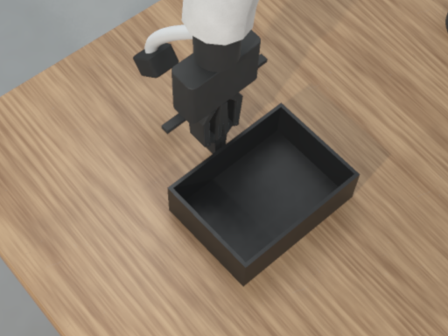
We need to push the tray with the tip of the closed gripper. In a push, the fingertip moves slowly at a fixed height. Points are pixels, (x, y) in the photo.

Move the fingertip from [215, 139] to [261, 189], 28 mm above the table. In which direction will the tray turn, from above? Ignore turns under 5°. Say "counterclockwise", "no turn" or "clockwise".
no turn
